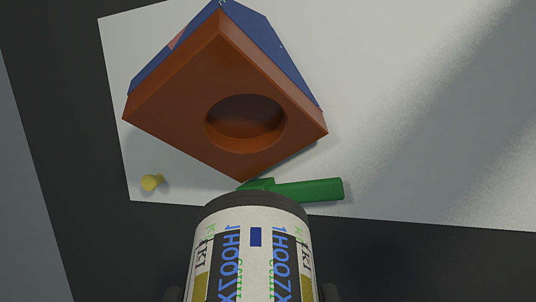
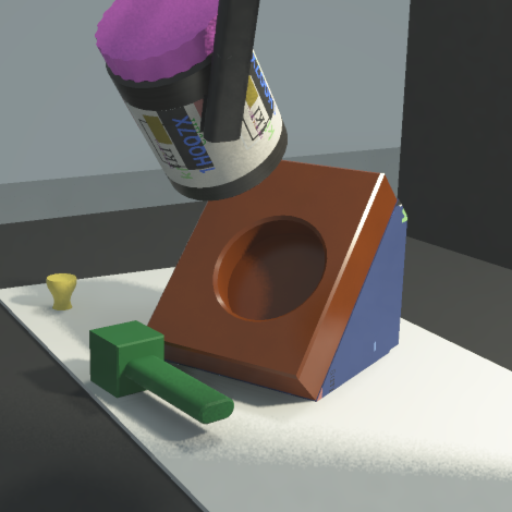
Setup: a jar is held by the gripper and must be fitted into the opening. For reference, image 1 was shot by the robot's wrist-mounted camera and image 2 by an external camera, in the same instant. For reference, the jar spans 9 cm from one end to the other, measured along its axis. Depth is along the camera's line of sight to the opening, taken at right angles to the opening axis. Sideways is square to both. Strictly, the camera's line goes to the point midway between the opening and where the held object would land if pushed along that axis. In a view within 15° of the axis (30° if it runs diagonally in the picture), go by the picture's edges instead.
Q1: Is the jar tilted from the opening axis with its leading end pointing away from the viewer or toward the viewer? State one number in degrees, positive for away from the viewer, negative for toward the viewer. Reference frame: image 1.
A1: 6

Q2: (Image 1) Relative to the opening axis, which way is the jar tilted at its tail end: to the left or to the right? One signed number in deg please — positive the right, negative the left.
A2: -5

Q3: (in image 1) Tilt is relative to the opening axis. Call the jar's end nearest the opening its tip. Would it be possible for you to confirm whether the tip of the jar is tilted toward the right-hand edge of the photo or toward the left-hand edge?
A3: It is tilted toward the right-hand edge.

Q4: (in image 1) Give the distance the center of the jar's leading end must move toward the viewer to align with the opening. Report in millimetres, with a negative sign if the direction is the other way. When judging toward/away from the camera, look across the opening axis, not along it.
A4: -17

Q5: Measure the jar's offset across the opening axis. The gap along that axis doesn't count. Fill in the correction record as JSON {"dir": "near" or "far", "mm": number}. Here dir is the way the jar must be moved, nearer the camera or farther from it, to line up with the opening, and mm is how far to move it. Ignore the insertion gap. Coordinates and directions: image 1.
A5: {"dir": "far", "mm": 17}
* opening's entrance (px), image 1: [246, 126]
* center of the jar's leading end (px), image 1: [253, 220]
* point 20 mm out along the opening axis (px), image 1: [247, 145]
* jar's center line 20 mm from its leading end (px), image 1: [252, 253]
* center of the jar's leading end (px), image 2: [228, 155]
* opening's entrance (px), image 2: [268, 267]
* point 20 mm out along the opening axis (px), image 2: [255, 249]
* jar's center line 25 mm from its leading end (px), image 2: [210, 119]
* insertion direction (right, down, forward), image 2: [0.37, 0.50, 0.78]
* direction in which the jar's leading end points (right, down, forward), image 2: [0.31, 0.61, 0.72]
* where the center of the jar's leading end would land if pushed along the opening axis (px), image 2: [292, 250]
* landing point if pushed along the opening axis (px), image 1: [244, 112]
